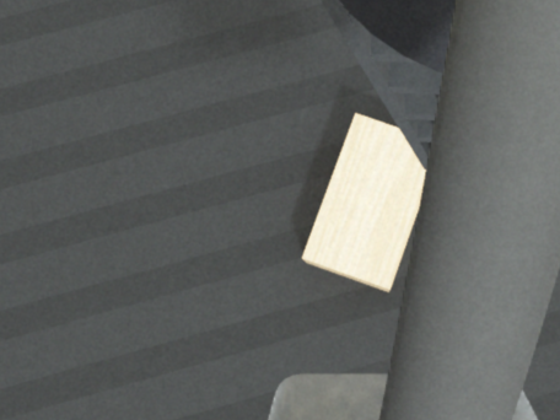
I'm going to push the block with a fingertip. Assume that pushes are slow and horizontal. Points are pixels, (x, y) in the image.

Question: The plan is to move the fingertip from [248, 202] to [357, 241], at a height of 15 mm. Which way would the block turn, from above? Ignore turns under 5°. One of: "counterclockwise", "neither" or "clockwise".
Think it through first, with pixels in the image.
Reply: In the image, it goes mostly right.
The center of mass is at [372, 204].
The push's line passes below the center of mass.
Pushing right, below the center of mass, turns it counterclockwise.
Answer: counterclockwise
